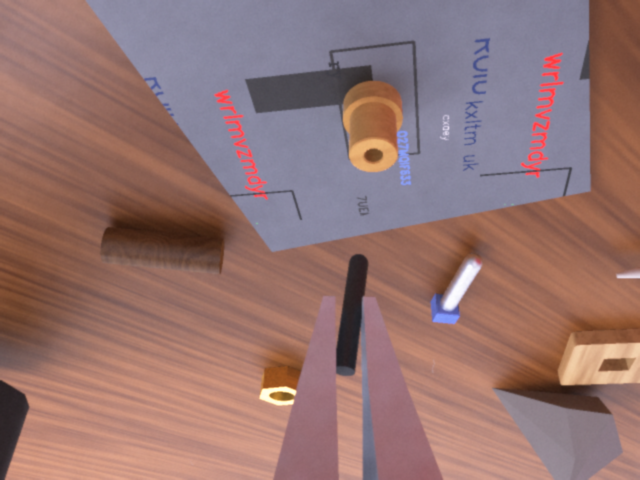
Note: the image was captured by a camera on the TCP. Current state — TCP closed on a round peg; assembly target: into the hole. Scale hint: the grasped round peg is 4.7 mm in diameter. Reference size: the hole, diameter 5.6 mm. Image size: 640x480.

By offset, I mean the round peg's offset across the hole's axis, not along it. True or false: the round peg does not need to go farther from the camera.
False
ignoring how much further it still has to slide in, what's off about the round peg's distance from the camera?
it's too close
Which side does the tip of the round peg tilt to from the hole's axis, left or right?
Right
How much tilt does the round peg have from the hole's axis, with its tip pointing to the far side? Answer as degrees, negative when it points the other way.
1
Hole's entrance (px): (373, 156)
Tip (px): (359, 255)
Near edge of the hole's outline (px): (373, 149)
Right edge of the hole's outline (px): (383, 155)
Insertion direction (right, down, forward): [0.04, -0.80, 0.60]
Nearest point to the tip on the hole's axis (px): (375, 268)
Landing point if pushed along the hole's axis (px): (359, 142)
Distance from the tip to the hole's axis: 6.8 mm
